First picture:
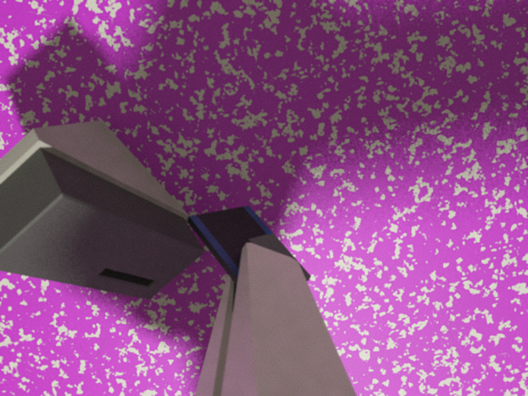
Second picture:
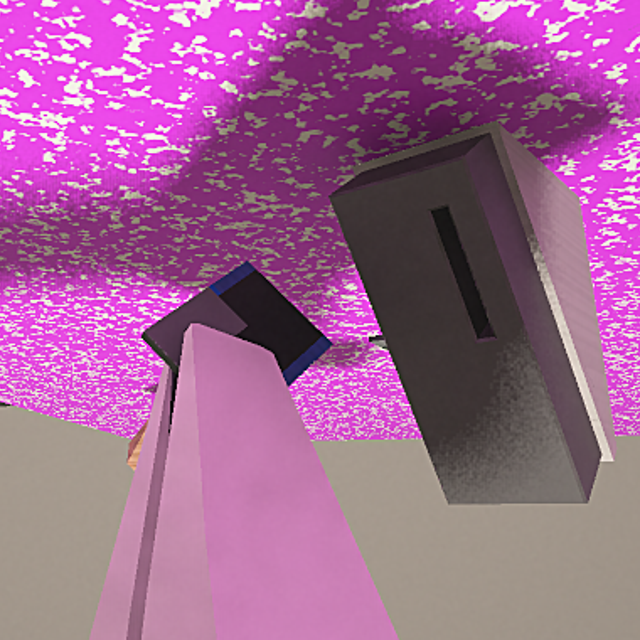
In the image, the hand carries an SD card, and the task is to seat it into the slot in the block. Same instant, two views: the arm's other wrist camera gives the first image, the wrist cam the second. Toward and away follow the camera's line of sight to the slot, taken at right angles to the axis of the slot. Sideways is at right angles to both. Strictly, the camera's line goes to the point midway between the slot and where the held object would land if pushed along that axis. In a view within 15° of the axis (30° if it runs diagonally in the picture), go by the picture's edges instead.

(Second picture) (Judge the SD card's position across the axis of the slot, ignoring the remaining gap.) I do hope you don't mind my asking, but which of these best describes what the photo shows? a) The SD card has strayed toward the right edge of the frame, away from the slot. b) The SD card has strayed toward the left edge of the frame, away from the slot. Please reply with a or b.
b
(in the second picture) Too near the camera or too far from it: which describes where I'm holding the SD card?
Too far from it.
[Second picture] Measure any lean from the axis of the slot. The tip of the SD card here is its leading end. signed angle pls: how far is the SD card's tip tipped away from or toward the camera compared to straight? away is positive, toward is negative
-4°
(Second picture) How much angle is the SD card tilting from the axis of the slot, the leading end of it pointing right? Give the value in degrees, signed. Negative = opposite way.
2
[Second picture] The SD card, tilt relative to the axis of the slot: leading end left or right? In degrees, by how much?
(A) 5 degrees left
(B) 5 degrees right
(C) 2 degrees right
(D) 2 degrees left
C
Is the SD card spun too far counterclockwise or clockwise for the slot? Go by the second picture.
Counterclockwise
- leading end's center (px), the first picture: (219, 212)
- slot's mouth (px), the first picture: (128, 279)
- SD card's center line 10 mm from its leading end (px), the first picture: (237, 234)
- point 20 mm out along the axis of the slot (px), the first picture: (155, 332)
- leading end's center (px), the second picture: (287, 304)
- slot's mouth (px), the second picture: (461, 275)
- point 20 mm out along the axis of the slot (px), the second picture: (423, 324)
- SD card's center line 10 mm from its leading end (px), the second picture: (260, 326)
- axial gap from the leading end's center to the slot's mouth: 0.0020 m
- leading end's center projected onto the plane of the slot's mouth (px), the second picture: (292, 299)
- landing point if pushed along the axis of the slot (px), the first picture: (215, 207)
